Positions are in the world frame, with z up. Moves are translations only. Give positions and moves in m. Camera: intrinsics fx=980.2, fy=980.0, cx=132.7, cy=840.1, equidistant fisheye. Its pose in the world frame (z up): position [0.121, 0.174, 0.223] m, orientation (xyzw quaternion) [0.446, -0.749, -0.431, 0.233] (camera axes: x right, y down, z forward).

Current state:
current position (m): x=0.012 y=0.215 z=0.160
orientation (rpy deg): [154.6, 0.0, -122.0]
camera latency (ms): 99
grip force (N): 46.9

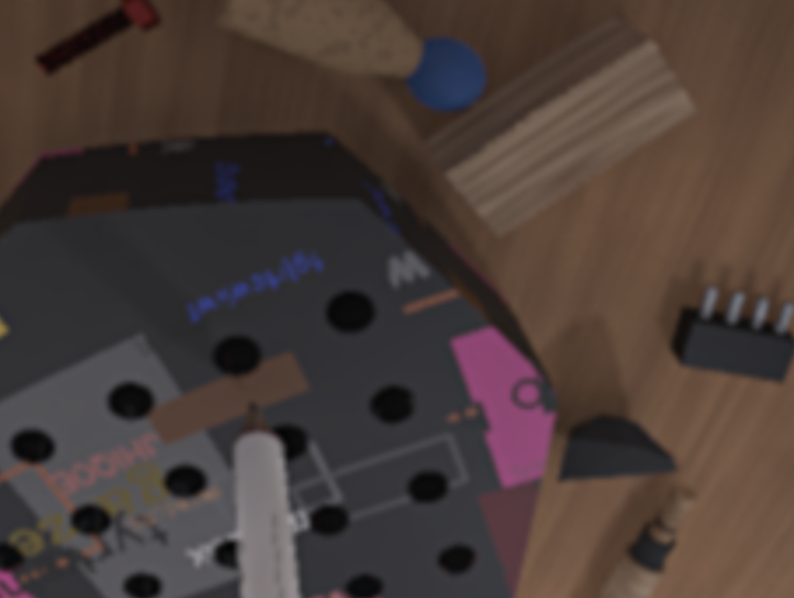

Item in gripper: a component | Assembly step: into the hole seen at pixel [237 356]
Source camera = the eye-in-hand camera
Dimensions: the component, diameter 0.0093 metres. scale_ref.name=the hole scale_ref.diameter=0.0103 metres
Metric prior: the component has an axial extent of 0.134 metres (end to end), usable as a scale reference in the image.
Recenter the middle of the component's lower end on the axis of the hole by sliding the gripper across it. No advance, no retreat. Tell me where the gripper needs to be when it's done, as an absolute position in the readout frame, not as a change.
x=0.023 y=0.213 z=0.160
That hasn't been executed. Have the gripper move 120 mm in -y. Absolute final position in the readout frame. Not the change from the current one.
x=0.012 y=0.095 z=0.160
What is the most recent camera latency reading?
99 ms
